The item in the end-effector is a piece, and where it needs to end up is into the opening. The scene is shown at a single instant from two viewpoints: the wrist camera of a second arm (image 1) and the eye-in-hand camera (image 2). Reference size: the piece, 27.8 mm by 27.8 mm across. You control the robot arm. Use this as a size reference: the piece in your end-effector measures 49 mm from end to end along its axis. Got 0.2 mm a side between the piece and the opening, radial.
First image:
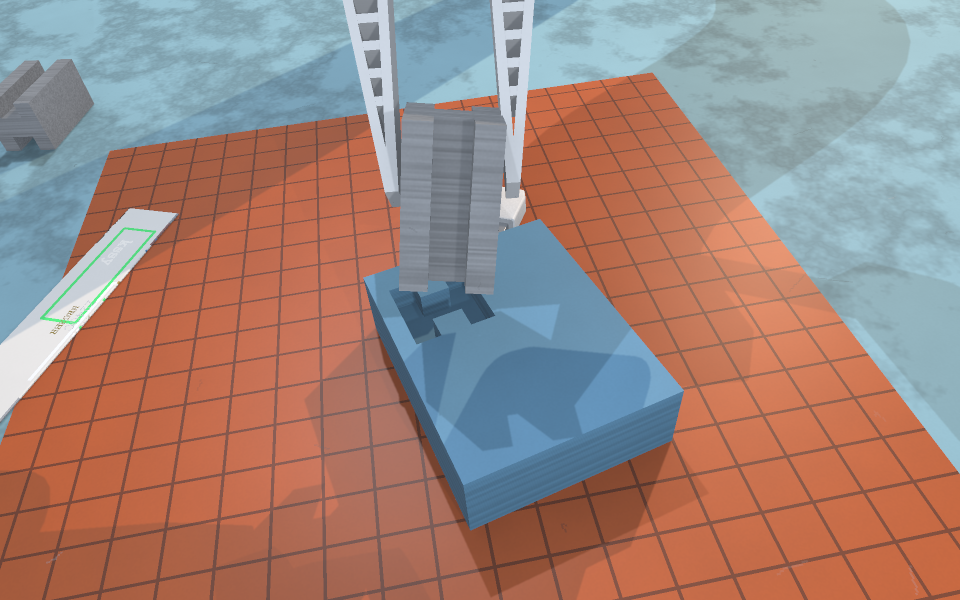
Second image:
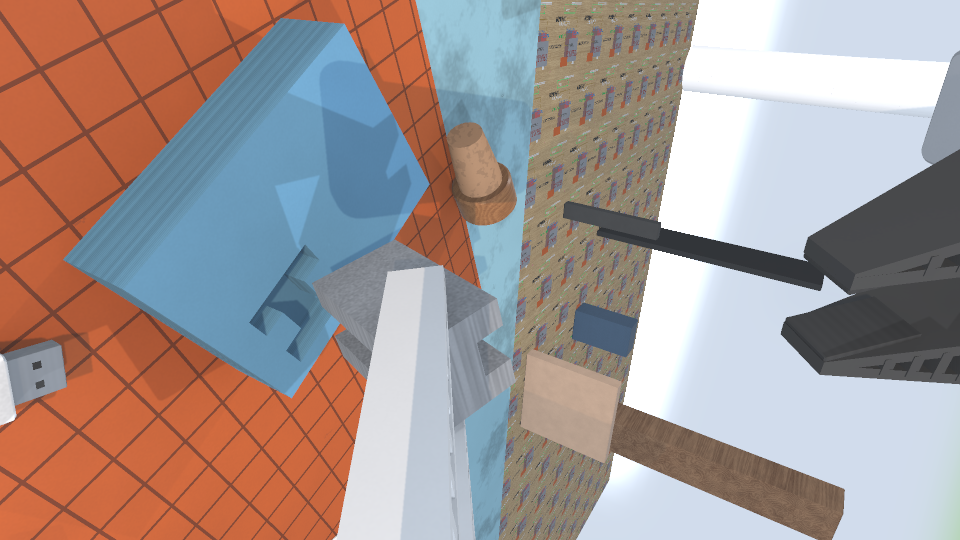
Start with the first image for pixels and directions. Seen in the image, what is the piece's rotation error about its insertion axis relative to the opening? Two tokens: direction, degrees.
clockwise 21
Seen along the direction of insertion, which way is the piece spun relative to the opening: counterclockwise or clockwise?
It's spun clockwise.
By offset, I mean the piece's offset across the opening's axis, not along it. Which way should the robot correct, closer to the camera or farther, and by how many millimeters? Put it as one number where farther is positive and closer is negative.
+9 mm
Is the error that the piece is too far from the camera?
No
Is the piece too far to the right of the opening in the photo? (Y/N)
Y
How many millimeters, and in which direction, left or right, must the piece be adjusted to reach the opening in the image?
3 mm, left
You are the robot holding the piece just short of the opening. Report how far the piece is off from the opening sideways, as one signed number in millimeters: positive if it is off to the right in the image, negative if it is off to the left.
+3 mm
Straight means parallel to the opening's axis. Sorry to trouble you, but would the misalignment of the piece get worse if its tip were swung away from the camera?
No
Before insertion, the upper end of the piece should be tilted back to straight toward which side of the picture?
Left
